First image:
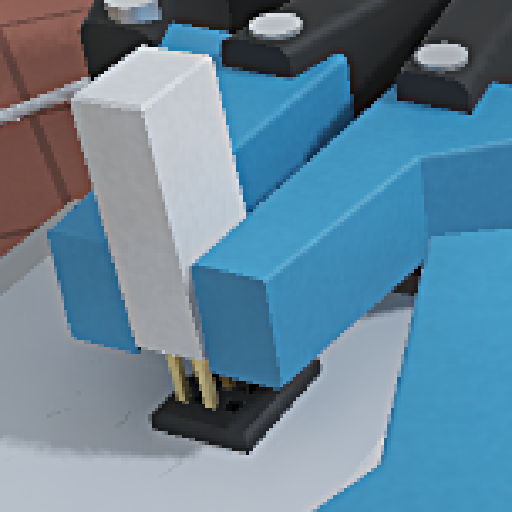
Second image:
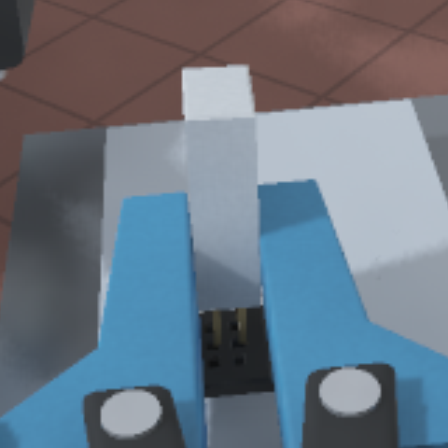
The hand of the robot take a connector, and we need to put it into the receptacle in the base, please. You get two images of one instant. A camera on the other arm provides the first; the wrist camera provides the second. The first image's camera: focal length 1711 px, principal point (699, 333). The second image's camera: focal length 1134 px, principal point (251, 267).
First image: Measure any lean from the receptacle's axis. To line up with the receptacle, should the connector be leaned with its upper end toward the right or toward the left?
Its upper end should be leaned toward the right.
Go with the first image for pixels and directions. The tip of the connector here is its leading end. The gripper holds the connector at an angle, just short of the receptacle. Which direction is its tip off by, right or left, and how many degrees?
Right, 2 degrees
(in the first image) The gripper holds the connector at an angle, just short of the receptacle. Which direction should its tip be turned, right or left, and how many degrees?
Left, 2 degrees
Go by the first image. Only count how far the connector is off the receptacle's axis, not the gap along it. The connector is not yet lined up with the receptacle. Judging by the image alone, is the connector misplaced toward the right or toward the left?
Toward the left
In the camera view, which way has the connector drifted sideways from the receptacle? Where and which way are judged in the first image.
To the left
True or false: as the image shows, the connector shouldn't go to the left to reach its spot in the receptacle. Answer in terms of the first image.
True
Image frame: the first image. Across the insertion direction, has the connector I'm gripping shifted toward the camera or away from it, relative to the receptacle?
It has shifted toward the camera.
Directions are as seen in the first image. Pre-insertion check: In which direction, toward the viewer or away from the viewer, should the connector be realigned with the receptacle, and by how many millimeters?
Away from the viewer, 1 mm
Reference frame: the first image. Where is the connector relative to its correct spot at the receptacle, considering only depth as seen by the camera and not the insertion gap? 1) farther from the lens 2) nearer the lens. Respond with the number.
2
